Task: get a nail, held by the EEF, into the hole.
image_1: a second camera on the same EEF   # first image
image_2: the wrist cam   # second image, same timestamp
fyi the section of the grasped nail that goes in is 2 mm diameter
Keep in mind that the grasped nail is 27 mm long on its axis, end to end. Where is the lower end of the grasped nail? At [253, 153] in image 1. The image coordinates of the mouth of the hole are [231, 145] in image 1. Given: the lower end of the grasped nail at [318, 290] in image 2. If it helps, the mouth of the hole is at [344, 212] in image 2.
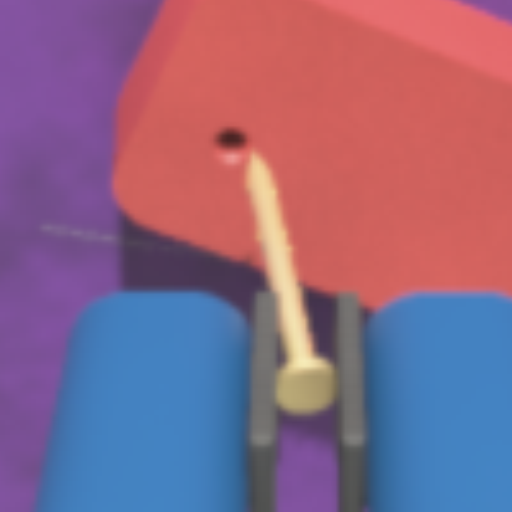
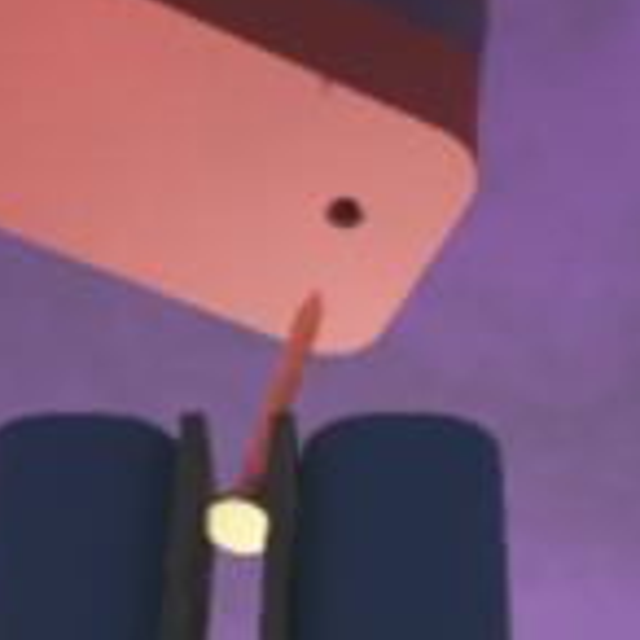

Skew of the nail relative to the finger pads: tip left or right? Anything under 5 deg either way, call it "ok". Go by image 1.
left

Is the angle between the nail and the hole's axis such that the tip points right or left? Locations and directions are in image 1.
left

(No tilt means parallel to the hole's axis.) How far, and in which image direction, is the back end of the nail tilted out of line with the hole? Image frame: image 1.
5.4° to the right

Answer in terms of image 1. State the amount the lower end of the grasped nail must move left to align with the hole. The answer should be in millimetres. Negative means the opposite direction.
1.7

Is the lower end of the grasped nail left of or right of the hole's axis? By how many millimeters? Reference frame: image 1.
right, 1.7 mm

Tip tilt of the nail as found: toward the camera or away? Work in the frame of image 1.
As found, the tip is tilted 6.8° toward the camera.

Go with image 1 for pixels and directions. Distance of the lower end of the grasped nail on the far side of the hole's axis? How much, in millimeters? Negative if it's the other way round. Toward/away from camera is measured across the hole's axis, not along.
-2.8

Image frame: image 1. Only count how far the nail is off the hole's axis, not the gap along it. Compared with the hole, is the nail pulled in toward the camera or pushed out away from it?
Pulled in
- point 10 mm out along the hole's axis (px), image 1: [235, 210]
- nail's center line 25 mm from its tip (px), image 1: [302, 369]
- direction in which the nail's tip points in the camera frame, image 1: [-0.16, -0.67, 0.72]
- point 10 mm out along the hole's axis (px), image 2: [334, 297]
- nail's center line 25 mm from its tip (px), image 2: [246, 505]
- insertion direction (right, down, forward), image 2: [0.07, -0.76, 0.64]
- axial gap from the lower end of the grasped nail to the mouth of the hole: 6.0 mm
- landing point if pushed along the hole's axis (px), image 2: [324, 240]
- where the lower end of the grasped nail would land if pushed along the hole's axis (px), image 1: [250, 115]
